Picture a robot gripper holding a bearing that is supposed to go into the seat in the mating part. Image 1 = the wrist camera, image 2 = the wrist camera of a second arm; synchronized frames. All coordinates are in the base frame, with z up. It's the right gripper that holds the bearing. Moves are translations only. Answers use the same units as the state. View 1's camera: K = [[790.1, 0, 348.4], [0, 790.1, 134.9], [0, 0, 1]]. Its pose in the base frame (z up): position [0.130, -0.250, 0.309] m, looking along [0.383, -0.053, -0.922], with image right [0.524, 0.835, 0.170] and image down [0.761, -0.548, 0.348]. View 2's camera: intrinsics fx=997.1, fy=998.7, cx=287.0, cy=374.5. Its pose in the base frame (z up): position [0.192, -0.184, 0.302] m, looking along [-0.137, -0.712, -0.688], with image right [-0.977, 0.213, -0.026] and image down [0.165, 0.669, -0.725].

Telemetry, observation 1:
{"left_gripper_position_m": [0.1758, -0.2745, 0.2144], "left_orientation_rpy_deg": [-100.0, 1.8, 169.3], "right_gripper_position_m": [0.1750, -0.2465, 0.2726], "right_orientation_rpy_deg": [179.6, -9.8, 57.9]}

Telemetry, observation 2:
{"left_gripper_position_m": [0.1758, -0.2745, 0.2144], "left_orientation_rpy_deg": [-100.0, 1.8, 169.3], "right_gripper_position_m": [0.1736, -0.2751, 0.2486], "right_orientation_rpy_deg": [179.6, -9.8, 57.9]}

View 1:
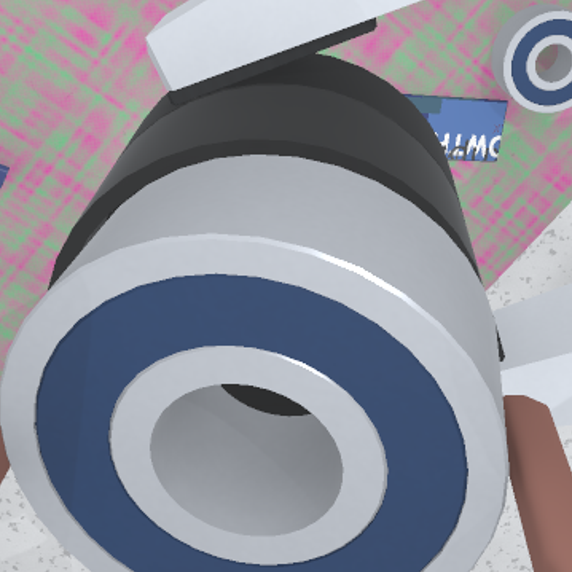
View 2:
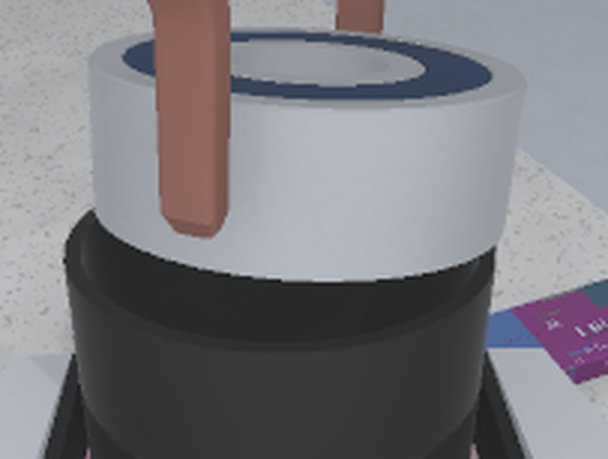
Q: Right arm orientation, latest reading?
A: [179.6, -9.8, 57.9]
